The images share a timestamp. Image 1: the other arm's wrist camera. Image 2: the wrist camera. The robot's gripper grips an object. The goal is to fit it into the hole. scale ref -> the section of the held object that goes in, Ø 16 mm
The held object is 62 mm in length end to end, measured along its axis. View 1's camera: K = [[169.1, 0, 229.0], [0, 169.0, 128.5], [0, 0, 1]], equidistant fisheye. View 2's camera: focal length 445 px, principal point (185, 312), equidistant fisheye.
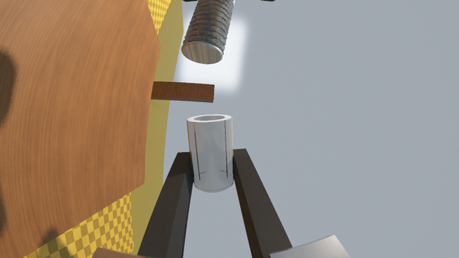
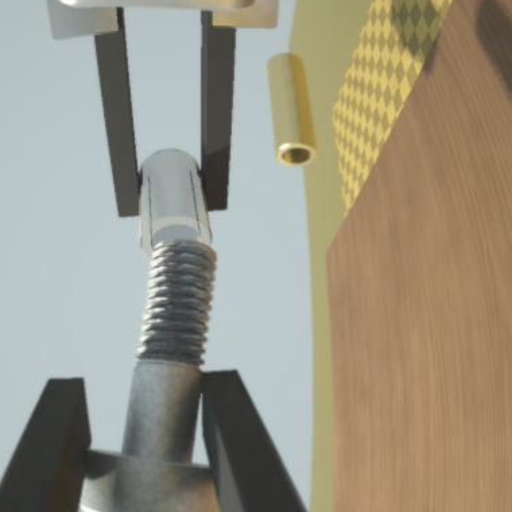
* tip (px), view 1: (201, 55)
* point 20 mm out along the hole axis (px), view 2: (181, 291)
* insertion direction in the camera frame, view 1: [0.03, 0.97, 0.23]
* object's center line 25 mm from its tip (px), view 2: (171, 353)
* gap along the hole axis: 27.1 mm
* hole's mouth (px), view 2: (176, 242)
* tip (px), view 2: (185, 252)
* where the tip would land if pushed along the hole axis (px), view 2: (178, 183)
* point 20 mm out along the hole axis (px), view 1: (207, 78)
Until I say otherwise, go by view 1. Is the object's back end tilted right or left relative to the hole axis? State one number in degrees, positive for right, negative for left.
13.0
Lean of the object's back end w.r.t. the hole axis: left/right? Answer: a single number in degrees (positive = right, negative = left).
13.0
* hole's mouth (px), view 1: (209, 117)
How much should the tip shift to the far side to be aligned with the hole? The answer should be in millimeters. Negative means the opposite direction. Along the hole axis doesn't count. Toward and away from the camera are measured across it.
24.0
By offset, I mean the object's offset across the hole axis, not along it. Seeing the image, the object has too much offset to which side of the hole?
The left
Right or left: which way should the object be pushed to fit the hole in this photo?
It should be pushed to the right.
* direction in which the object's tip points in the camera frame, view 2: [0.13, -0.95, 0.30]
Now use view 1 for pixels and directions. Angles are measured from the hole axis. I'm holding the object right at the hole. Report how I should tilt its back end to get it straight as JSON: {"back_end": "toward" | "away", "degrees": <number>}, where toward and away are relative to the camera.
{"back_end": "toward", "degrees": 17.5}
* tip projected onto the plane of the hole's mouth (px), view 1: (204, 128)
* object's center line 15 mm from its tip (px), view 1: (209, 24)
